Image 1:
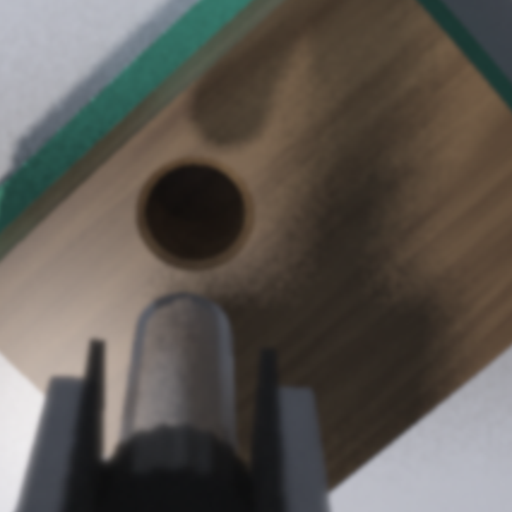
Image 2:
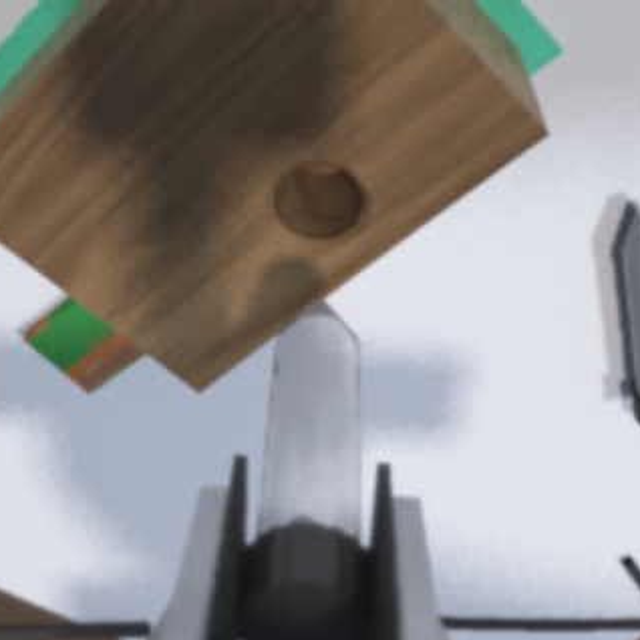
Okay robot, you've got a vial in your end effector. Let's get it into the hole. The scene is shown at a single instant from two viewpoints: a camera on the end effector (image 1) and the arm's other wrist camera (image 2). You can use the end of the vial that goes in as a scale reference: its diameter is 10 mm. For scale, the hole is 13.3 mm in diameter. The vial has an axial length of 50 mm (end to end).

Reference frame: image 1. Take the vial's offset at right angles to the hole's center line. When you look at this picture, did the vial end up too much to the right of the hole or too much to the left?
left
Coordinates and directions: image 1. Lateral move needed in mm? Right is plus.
1.0 mm
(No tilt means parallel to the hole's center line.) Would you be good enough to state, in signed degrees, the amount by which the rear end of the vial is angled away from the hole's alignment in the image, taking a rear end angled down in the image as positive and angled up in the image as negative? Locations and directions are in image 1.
+2°
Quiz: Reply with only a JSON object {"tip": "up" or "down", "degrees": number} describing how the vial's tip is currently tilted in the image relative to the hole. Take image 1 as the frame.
{"tip": "up", "degrees": 2}
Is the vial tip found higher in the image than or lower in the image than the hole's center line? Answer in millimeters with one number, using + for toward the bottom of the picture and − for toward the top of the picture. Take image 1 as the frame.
3.1
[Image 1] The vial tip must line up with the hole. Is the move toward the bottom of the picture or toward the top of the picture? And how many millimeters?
Up, 3.1 mm
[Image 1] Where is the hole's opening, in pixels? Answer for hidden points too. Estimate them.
[195, 214]
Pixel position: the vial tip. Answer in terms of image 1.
[184, 308]
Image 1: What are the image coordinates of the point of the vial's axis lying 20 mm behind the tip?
[180, 380]
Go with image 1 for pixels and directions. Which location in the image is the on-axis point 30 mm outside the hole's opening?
[193, 282]
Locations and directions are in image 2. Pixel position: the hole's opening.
[317, 206]
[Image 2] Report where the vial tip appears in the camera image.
[319, 307]
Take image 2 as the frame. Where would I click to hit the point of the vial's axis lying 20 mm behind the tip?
[314, 411]
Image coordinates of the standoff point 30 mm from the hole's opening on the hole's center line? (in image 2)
[311, 329]
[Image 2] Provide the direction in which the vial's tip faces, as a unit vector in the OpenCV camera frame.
[0.08, -0.70, 0.71]
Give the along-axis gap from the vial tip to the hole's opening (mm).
29.7 mm
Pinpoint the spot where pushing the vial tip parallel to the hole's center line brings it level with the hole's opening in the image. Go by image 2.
[324, 188]
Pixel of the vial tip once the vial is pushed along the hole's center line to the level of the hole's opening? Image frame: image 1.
[187, 237]
